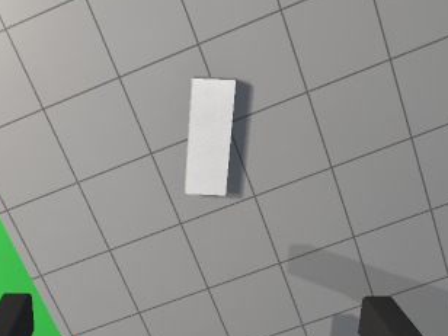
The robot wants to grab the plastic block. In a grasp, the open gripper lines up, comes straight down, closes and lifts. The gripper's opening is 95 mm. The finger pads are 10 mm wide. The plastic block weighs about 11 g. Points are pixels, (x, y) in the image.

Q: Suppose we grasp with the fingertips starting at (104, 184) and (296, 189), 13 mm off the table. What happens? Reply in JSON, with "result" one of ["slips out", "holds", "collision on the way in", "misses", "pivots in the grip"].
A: {"result": "misses"}
